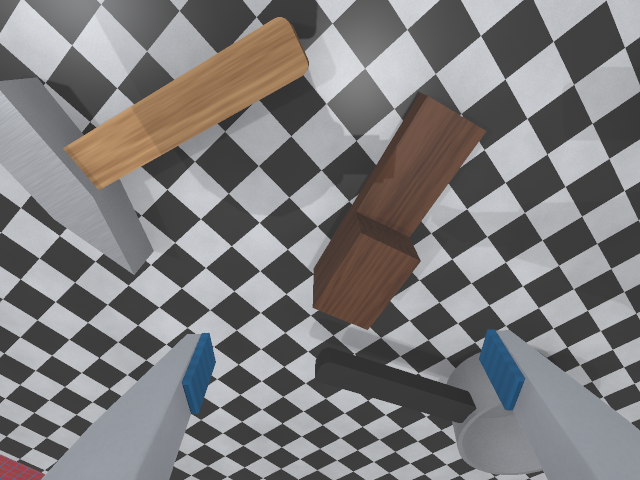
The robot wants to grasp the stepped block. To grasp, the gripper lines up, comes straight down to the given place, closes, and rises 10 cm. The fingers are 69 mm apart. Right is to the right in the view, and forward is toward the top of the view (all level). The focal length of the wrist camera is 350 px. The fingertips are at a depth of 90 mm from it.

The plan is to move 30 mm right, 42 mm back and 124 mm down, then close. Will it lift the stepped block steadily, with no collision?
Yes.

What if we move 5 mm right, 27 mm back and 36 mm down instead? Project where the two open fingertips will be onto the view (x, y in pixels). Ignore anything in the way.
(261, 328) and (441, 325)

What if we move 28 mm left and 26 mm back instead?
(130, 412) and (365, 409)

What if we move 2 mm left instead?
(207, 346) and (475, 343)

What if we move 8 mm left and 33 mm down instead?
(216, 274) and (419, 272)

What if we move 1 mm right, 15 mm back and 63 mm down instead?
(259, 265) and (418, 263)

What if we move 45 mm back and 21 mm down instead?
(246, 391) and (431, 389)
